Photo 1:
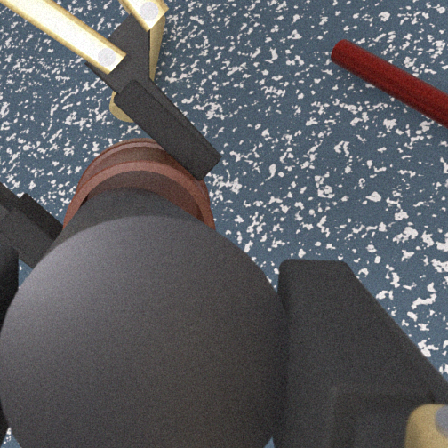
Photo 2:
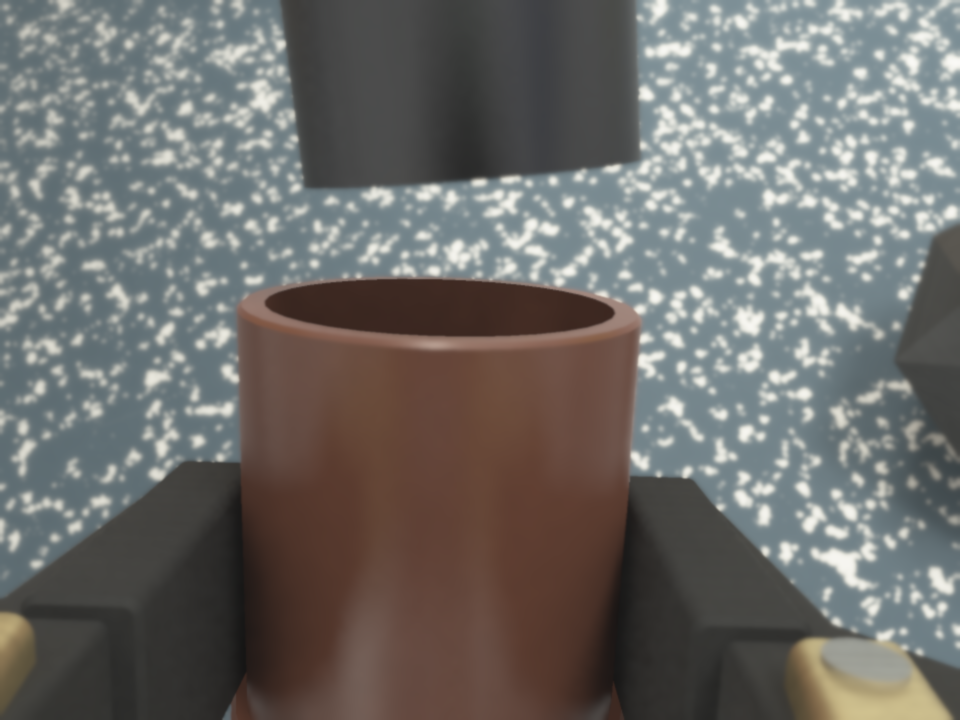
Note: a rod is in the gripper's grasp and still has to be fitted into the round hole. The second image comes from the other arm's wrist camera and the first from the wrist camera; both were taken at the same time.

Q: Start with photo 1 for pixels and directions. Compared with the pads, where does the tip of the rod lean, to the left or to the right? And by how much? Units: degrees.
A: left, 5 degrees
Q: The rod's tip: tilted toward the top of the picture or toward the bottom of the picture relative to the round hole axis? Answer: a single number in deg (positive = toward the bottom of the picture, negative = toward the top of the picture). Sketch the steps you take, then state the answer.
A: Tip at (128, 252)
50 mm back along its center line: (135, 292)
If it were straight, that would be at (116, 328)
The difference has a component of 35.1 px toward the top of the picture
At about 6.57 px/mm, that's 35.1 / 6.57 = 5.3 mm
Its rear end leans asin(5.3 / 50) = 6° that way, so its tip points toward the bottom of the picture
Answer: +6
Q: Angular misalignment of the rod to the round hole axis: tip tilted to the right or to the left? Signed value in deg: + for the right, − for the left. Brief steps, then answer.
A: Tip at (128, 252)
50 mm back along its center line: (135, 292)
If it were straight, that would be at (116, 328)
The difference has a component of 18.5 px to the right
At about 6.76 px/mm, that's 18.5 / 6.76 = 2.7 mm
Its rear end leans asin(2.7 / 50) = 3° that way, so its tip points to the left
Answer: -3
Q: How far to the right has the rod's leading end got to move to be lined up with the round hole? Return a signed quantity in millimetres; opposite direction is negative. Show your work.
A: Tip at (128, 252), round hole at (139, 236)
Gap along the axis ≈ 11.4 mm
Pushed straight in, it lands at (129, 241)
Its miss has a component of 9.5 px to the left
Scale that way ≈ 4.38 px/mm
Offset = 9.5 / 4.38 = 2.2 mm
Answer: +2.2
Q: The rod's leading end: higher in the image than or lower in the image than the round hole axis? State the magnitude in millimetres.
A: lower, 1.2 mm
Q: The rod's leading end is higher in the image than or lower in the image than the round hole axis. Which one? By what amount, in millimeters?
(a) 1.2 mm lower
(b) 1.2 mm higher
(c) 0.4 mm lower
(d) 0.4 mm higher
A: a
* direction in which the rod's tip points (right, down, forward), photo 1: [-0.10, 0.00, 1.00]
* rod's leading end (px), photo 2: (472, 172)
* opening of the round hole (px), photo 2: (441, 302)
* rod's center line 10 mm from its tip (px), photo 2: (462, 47)
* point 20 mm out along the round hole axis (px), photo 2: (447, 65)
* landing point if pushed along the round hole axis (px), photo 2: (467, 304)
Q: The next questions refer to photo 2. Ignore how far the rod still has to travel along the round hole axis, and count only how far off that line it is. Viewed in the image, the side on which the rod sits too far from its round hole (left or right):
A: Right
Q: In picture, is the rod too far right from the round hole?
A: Yes
